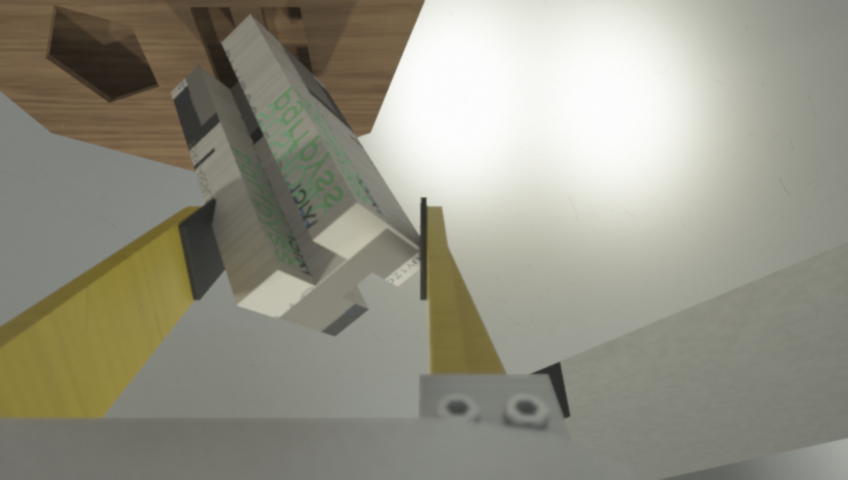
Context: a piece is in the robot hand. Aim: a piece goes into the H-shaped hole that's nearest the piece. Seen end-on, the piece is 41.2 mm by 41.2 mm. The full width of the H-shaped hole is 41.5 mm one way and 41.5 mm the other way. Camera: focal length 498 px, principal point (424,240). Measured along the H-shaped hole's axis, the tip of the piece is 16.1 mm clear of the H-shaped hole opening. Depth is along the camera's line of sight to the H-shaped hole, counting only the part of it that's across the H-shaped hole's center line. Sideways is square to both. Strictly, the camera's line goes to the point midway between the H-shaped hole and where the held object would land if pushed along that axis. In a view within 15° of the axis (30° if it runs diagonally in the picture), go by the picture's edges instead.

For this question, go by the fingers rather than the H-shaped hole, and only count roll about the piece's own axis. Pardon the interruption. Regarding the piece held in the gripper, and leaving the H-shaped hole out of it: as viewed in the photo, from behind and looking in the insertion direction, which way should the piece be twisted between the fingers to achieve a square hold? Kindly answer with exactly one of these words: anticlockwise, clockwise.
clockwise
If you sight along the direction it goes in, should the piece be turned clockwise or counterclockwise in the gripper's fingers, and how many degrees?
Clockwise, 31 degrees
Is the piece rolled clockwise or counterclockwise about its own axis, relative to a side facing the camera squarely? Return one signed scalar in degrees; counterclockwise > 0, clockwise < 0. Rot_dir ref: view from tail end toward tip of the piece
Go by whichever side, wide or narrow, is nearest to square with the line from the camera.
24
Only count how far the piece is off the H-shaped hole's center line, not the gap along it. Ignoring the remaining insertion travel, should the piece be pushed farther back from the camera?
No.
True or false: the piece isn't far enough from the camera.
False
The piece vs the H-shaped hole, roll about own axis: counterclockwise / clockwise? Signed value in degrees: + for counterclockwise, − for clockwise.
31
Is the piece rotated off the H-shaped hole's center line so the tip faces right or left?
left
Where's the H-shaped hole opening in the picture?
(258,57)
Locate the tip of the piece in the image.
(252,88)
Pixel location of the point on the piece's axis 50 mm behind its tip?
(290,167)
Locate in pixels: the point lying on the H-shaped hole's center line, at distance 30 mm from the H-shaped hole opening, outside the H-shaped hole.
(241,101)
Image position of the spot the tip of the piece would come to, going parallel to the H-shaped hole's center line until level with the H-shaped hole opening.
(261,66)
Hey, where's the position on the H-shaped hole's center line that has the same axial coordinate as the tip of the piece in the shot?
(250,80)
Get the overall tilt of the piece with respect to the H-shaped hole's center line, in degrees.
27 deg
